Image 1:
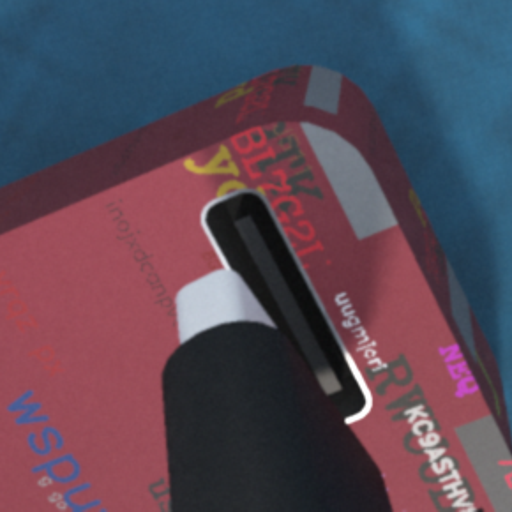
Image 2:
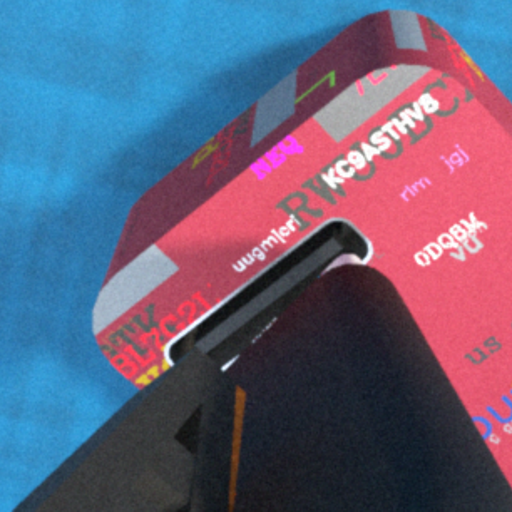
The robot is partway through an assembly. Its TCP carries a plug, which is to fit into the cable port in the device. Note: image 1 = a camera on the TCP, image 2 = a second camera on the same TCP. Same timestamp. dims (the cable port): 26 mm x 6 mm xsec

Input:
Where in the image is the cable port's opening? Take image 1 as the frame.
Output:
x=288, y=312
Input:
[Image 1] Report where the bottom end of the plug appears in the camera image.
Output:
x=267, y=368
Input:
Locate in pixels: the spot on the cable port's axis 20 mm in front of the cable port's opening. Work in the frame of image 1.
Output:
x=261, y=466
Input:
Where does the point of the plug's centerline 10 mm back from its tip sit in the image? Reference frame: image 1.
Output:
x=286, y=466
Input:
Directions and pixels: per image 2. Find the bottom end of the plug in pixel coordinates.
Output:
x=273, y=358
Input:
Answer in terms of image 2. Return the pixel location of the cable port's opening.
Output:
x=266, y=302
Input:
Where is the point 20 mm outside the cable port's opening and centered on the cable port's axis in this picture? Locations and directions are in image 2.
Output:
x=252, y=460
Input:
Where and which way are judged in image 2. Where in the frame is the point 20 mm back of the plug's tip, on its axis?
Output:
x=291, y=470
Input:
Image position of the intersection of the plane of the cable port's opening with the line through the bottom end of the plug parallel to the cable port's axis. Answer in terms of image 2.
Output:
x=277, y=308
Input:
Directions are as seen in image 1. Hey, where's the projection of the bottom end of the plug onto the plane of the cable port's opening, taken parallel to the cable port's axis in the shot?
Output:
x=276, y=320
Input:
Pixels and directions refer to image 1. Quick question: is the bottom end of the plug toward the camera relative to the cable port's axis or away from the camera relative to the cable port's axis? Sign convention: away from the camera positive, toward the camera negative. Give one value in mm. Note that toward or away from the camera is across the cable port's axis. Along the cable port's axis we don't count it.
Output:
1.1
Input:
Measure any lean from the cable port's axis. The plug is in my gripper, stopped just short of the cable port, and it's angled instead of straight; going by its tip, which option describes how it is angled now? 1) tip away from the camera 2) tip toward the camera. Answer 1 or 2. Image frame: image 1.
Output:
2
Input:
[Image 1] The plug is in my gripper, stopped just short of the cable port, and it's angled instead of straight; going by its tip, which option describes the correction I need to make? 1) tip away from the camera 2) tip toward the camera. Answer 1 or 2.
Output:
1
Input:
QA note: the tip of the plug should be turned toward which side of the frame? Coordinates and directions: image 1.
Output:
Right
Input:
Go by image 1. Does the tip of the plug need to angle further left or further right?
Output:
Further right
